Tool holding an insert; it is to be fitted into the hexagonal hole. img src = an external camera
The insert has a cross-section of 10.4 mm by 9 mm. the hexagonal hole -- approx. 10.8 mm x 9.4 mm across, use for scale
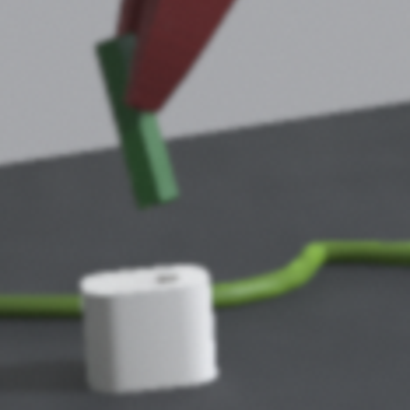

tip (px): [158, 204]
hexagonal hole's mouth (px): [159, 279]
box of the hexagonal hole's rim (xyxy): [137, 275, 180, 284]
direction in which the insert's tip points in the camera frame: [0.28, 0.94, -0.17]
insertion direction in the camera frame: [0.07, 1.00, 0.00]
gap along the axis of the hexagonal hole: 16.9 mm
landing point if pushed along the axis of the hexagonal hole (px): [162, 278]
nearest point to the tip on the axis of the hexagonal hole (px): [154, 205]
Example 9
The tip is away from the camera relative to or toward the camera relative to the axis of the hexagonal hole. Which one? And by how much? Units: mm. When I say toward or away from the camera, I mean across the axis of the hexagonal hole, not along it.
Can't tell exactly from this view: somewhere between 14.0 mm toward and 4.0 mm away. A closer look or another angle would help.
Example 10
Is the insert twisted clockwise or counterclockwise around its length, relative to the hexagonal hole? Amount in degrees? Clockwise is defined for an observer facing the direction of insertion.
Can't tell exactly from this view: probably between 18° clockwise and 18° counterclockwise. A closer look or another angle would help.
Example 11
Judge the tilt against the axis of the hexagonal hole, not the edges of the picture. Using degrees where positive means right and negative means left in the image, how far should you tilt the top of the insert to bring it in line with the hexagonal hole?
11°
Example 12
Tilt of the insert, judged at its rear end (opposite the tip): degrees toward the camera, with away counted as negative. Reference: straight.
-11°
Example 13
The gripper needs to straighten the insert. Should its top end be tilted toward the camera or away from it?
toward
